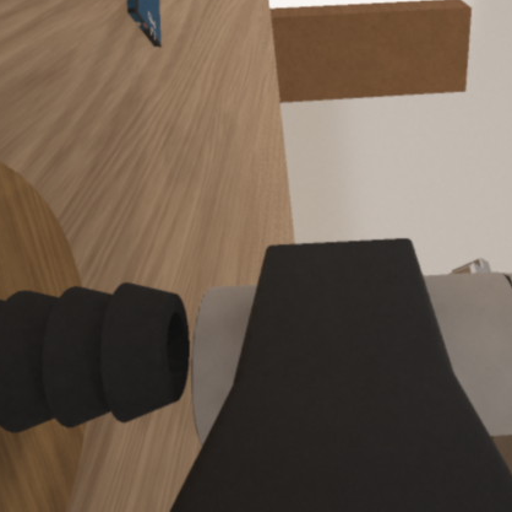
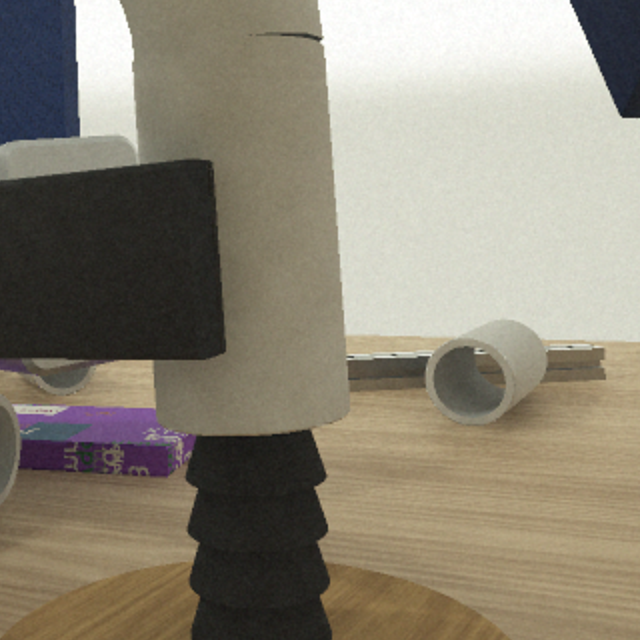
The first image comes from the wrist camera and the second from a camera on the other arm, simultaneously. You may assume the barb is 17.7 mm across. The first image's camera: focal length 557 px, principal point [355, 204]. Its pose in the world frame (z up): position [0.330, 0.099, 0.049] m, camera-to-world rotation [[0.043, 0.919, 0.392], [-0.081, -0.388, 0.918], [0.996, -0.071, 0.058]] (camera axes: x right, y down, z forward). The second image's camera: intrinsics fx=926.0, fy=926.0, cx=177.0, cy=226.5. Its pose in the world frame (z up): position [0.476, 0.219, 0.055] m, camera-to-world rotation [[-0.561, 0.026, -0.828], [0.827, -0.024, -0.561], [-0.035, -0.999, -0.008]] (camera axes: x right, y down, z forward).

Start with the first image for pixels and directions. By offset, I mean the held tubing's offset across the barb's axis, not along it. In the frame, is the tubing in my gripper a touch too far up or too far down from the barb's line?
down
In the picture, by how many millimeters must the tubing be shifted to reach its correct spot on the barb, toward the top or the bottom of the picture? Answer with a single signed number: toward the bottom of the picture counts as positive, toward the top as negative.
-3 mm
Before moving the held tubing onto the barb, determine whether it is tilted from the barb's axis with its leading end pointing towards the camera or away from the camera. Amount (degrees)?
1° away
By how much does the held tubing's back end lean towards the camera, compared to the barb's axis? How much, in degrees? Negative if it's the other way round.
1
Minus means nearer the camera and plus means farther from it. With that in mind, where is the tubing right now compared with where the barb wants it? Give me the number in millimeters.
+7 mm
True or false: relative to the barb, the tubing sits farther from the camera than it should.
True
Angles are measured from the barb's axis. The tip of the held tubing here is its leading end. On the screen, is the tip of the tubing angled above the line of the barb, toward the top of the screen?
Yes
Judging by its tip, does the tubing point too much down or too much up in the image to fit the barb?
up
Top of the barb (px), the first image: [176, 346]
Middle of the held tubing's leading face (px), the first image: [212, 367]
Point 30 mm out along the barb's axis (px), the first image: [402, 327]
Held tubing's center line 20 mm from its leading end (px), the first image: [351, 359]
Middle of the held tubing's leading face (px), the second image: [253, 414]
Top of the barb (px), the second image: [253, 425]
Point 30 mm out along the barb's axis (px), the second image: [245, 186]
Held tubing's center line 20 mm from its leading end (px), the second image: [241, 244]
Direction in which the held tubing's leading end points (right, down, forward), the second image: [0.07, 1.00, -0.01]
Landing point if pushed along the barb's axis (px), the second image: [253, 440]
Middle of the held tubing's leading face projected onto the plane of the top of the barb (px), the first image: [190, 368]
